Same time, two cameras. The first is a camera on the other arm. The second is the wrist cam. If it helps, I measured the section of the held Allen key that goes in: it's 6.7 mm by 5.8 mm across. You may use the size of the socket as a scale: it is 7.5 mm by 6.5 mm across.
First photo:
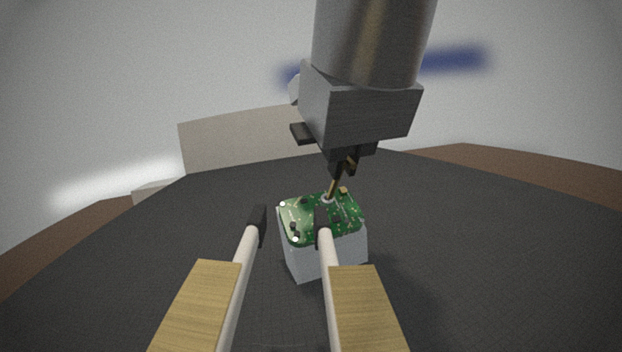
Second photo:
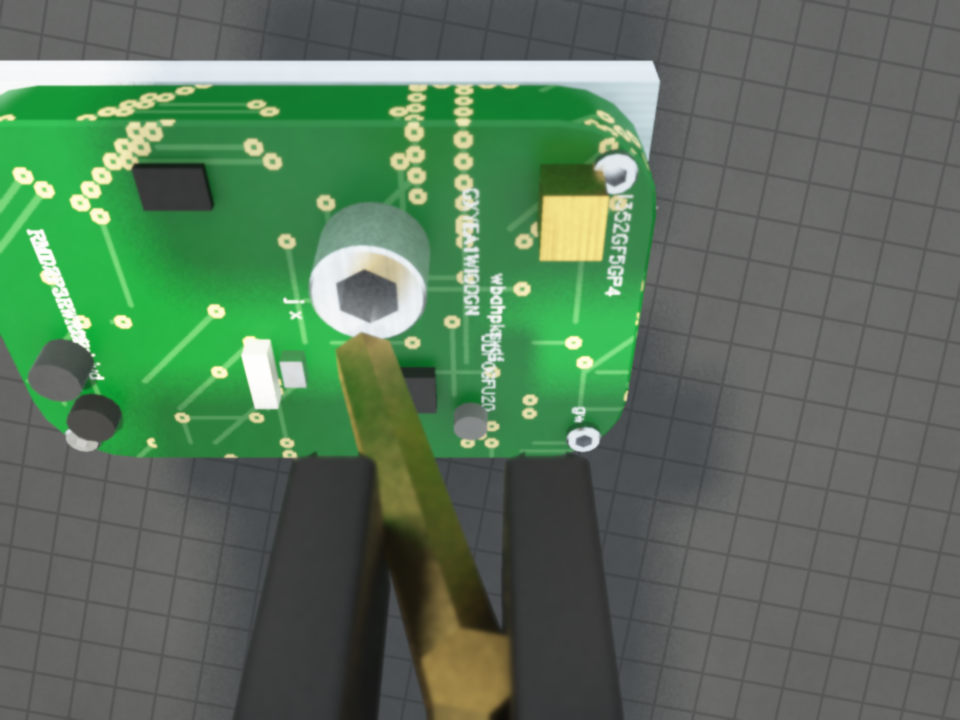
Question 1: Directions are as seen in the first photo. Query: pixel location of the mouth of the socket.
(327, 197)
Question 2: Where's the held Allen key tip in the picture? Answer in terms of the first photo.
(329, 197)
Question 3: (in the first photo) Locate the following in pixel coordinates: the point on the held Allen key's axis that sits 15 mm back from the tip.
(334, 185)
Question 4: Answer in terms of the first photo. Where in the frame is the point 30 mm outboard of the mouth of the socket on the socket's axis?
(332, 177)
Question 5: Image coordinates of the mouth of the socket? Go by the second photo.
(367, 297)
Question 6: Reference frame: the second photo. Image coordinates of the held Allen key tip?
(363, 356)
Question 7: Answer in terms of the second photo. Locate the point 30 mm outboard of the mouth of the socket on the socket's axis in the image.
(332, 519)
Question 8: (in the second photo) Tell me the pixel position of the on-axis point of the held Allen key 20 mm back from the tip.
(398, 465)
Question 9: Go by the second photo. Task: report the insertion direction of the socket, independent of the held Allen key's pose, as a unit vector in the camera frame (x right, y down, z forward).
[0.00, -0.67, 0.74]
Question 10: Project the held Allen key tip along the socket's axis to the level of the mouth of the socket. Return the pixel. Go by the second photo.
(368, 325)
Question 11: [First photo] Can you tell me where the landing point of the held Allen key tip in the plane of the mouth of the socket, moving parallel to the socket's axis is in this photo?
(328, 201)
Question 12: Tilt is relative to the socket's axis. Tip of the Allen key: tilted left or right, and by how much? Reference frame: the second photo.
Left by 13°
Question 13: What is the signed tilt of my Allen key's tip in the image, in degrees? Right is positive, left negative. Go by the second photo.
-13°
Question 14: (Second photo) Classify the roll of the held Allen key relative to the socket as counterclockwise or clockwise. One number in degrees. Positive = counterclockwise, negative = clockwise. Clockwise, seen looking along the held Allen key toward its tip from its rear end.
0
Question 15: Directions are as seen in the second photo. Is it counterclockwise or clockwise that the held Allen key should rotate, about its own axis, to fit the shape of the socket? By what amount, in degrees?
0 degrees
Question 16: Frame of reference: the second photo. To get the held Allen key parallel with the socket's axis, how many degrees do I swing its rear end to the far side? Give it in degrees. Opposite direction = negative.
15
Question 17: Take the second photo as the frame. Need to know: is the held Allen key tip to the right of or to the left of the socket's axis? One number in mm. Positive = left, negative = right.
-0.6
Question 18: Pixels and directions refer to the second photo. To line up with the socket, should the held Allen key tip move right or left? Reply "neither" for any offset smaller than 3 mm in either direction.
neither
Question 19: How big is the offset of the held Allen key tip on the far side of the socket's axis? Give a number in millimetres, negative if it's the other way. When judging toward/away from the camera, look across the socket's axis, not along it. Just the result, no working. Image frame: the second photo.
4.0
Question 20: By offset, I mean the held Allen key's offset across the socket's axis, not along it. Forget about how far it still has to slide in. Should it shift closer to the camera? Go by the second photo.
Yes
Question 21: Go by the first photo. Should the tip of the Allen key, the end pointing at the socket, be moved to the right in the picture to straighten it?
Yes
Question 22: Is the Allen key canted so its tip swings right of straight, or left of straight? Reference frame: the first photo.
Left
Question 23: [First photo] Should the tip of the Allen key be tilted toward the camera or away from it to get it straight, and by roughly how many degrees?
Away from the camera, 19°
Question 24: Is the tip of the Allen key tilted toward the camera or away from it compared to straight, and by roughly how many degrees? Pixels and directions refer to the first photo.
Toward the camera, 19°
